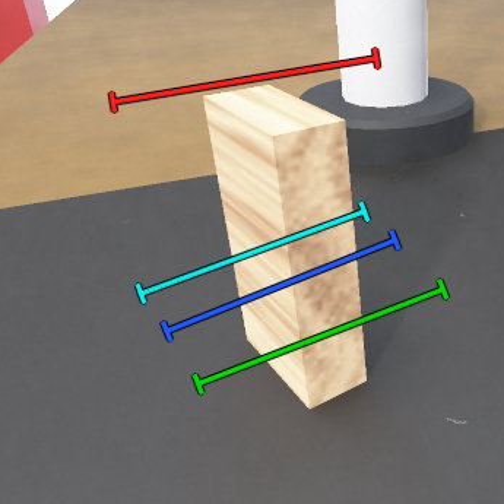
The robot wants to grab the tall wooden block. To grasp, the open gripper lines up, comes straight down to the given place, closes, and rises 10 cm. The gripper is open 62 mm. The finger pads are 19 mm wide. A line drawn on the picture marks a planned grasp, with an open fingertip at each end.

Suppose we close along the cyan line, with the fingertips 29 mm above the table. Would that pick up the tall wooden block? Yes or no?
Yes
